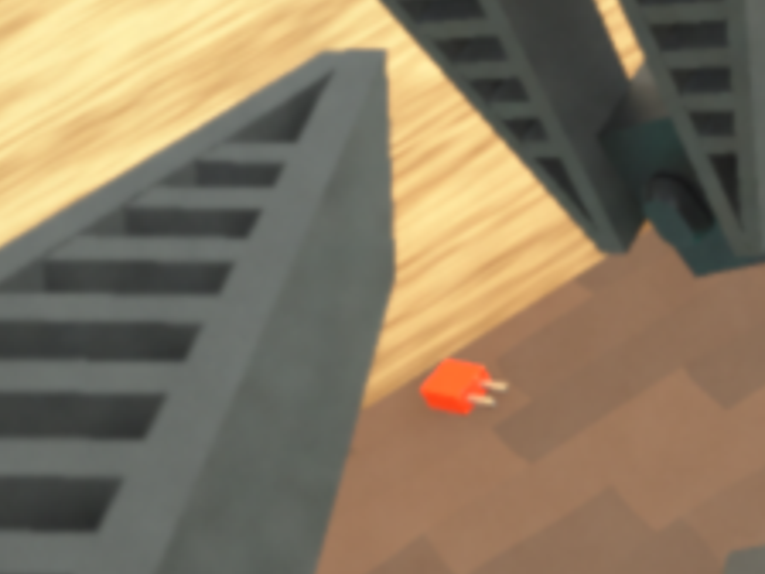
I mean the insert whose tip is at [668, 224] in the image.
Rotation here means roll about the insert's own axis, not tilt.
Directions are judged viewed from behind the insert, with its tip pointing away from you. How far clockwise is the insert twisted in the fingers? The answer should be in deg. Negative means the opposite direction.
+13
